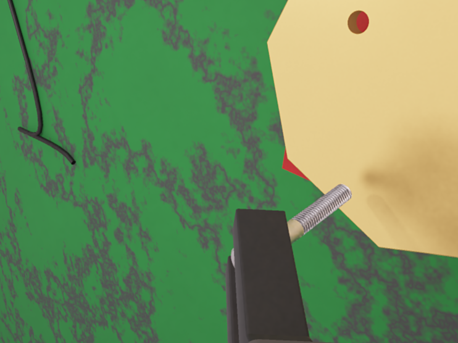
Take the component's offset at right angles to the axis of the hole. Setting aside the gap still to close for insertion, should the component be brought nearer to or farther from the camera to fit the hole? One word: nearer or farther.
nearer

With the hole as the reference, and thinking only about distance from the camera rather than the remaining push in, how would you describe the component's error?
Further from the camera than the target

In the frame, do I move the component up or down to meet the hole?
up

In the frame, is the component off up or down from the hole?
down

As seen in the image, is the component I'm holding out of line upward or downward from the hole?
downward

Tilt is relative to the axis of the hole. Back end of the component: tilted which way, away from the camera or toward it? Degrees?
Away from the camera, 9.7°

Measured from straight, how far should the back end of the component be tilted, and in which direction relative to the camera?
9.7°, toward the camera

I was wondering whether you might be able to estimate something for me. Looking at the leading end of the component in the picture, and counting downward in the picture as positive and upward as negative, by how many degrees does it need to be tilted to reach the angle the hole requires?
+9.0°
